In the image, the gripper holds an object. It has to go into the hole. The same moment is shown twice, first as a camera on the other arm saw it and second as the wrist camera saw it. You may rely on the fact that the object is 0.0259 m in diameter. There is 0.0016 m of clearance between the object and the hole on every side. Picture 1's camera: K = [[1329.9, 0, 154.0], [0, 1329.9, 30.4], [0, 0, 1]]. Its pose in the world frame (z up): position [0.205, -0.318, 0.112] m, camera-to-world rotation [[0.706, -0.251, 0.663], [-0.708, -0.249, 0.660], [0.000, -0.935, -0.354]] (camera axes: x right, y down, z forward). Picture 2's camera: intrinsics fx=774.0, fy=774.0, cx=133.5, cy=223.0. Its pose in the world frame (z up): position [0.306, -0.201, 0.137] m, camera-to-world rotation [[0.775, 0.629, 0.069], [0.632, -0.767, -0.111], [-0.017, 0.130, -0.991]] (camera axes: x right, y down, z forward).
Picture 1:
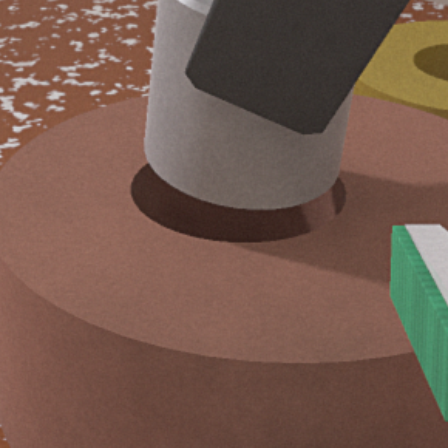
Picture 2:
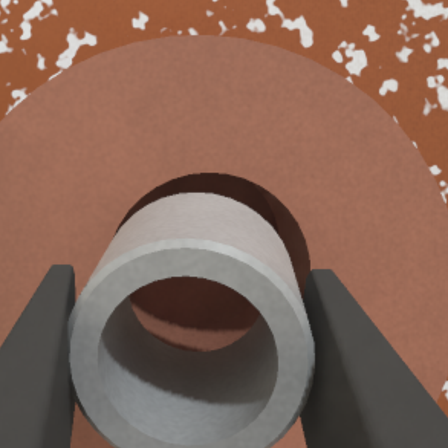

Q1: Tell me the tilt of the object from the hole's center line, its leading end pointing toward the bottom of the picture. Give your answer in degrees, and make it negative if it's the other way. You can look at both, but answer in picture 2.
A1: -5.5

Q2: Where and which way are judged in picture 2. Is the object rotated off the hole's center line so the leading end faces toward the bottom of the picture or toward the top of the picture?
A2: up

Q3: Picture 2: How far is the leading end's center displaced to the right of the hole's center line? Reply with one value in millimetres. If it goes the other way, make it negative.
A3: -2

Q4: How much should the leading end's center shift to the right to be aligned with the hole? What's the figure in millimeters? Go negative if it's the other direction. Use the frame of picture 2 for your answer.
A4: 2

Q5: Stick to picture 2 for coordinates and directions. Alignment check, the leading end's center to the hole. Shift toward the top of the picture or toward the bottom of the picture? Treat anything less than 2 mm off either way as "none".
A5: none

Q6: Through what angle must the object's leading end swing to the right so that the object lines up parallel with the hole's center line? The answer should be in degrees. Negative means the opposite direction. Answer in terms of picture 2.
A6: -5.7

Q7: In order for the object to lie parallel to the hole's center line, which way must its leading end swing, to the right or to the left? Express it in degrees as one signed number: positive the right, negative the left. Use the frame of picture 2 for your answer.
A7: -5.7
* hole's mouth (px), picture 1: [238, 188]
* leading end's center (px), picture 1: [241, 153]
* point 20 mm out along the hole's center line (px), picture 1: [241, 51]
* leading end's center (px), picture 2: [196, 287]
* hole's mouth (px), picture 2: [208, 274]
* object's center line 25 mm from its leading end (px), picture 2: [187, 360]
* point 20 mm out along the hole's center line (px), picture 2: [221, 308]
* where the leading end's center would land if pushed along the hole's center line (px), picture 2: [193, 277]
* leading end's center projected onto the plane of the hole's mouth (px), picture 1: [240, 196]

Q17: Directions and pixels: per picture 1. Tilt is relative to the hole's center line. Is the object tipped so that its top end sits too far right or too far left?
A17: right

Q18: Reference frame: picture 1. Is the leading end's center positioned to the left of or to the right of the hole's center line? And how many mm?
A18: 0 mm
